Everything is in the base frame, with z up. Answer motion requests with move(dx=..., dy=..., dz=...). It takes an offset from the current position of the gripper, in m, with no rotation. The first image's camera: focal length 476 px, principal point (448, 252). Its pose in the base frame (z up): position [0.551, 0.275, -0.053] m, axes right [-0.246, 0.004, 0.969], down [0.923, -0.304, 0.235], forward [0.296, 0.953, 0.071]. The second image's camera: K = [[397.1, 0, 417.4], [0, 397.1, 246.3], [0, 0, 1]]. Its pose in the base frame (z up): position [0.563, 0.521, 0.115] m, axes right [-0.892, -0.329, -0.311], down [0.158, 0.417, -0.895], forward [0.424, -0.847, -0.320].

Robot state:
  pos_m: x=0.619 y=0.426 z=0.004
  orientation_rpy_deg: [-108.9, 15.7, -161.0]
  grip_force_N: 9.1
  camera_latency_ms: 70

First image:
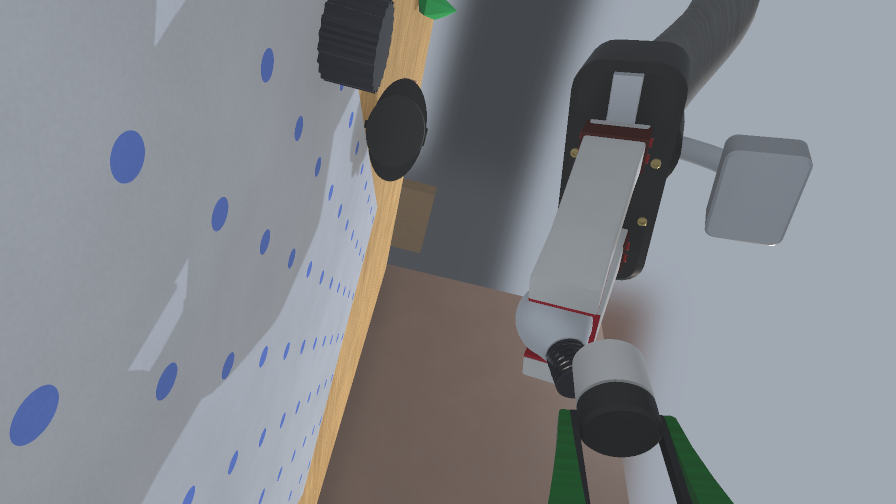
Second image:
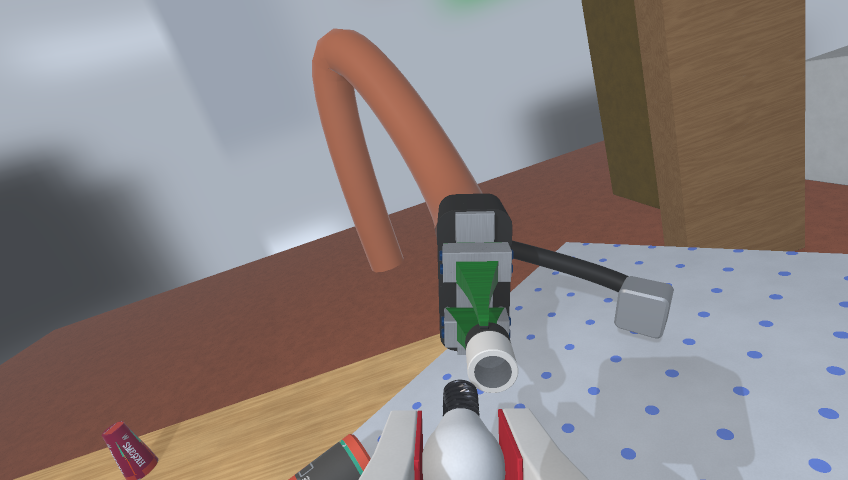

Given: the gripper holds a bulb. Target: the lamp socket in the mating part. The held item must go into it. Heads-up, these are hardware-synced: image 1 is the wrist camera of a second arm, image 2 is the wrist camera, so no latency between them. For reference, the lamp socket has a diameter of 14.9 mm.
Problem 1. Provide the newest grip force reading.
9.1 N
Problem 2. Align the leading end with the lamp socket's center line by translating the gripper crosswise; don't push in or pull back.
move(dx=-0.014, dy=-0.004, dz=0.003)
